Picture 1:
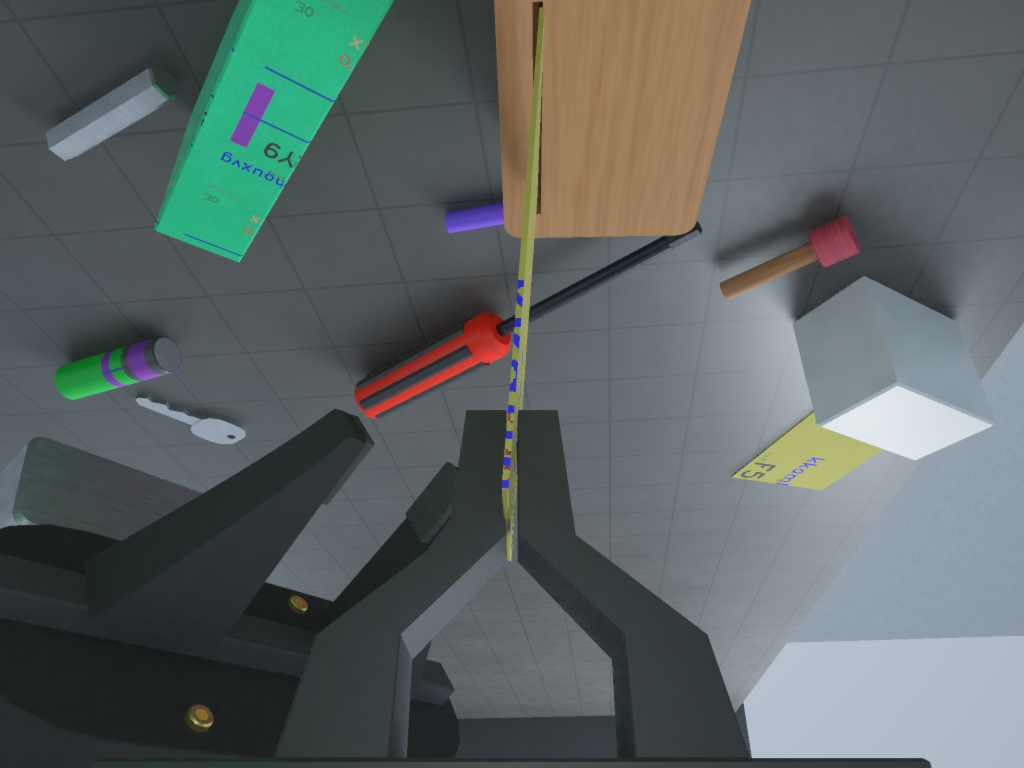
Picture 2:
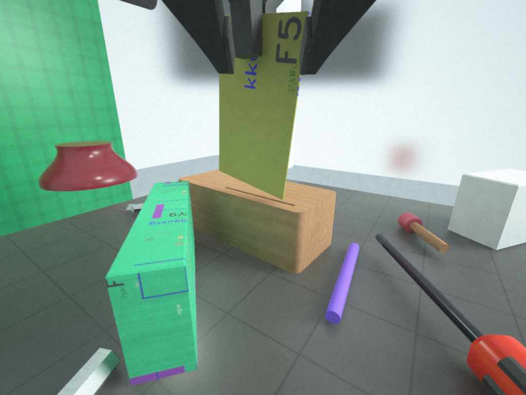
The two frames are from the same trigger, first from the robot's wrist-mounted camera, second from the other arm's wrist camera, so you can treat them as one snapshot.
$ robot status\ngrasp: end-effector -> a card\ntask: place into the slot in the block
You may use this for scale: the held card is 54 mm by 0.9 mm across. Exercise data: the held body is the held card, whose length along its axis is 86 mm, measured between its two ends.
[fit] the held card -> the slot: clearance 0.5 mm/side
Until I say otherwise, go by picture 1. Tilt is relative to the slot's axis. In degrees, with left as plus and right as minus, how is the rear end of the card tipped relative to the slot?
+4.8°
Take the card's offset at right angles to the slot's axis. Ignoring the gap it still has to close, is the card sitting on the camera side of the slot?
Yes
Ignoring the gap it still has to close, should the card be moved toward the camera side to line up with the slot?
No
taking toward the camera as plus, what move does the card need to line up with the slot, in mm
-6.5 mm
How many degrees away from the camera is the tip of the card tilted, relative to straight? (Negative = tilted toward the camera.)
-9.4°
